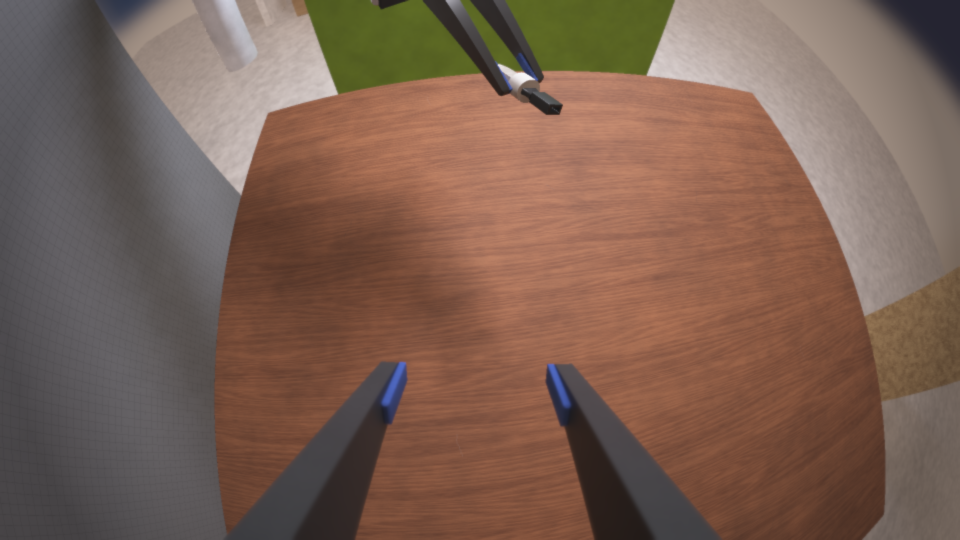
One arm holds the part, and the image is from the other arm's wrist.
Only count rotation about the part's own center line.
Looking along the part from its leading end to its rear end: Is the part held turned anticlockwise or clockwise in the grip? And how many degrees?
19.4° clockwise
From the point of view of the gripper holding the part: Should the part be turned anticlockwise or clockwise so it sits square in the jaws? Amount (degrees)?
19.4° clockwise
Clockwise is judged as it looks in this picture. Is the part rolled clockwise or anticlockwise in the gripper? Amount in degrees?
19.4° clockwise
